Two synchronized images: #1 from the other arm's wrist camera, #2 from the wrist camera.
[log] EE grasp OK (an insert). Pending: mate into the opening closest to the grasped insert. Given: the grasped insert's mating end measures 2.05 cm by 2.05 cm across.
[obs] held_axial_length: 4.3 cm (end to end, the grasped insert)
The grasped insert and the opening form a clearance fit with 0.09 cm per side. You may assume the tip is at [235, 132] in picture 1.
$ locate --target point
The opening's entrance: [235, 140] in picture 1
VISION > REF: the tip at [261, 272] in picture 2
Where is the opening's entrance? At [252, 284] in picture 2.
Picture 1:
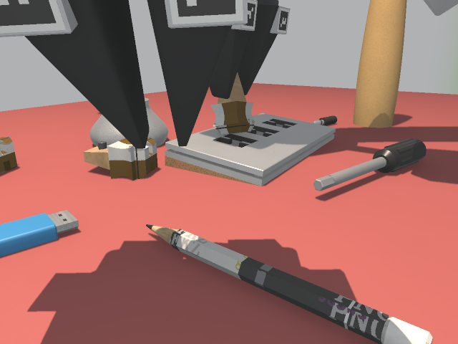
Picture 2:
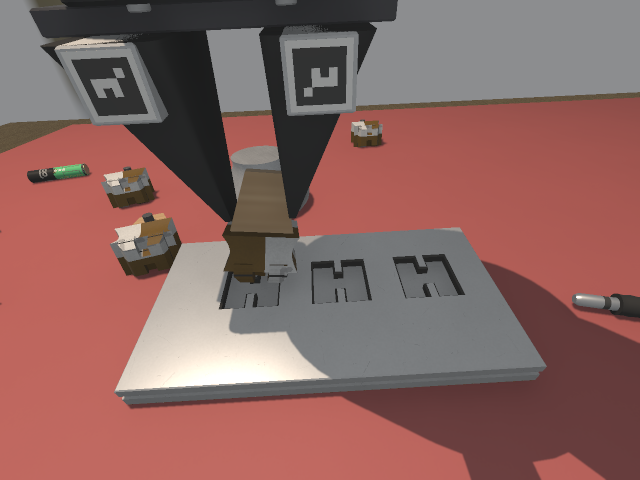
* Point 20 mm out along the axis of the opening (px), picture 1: [238, 112]
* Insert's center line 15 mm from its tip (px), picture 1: [233, 112]
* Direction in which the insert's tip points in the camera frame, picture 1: [0.11, 0.99, 0.08]
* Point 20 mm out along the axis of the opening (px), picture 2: [242, 250]
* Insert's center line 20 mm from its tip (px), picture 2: [262, 228]
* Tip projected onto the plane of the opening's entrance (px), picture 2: [263, 279]
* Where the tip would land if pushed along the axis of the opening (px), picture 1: [235, 138]

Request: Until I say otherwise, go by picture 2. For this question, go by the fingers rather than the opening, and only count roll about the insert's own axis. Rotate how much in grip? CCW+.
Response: -5°

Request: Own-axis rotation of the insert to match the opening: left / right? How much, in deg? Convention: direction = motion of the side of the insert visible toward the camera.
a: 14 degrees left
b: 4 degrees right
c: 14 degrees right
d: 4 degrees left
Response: d

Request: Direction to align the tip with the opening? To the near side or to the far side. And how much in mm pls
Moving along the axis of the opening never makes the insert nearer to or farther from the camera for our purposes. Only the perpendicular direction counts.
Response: Near side, 2 mm

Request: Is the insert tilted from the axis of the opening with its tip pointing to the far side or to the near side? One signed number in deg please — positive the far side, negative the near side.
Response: -15

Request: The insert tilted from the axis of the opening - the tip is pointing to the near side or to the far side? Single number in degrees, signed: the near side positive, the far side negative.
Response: +15

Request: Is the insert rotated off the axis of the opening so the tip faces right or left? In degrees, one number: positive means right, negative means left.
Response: -13

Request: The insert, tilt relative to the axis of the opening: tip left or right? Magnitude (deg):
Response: Left, 13 degrees

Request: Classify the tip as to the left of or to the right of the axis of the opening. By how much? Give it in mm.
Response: Right, 5 mm

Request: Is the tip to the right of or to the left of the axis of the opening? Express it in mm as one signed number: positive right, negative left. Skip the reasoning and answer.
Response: +5
